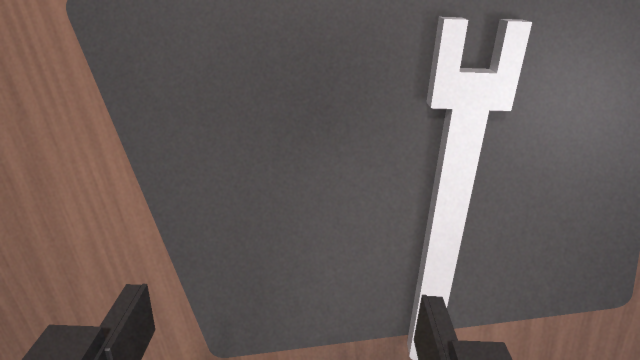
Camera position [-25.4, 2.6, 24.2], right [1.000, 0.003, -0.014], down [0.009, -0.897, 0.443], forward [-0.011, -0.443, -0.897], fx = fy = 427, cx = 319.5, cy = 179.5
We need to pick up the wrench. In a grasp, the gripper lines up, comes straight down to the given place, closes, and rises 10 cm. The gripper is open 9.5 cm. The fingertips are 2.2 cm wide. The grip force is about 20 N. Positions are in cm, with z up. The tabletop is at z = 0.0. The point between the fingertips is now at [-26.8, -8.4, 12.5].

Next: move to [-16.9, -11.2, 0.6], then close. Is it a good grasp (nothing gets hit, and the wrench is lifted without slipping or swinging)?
Yes
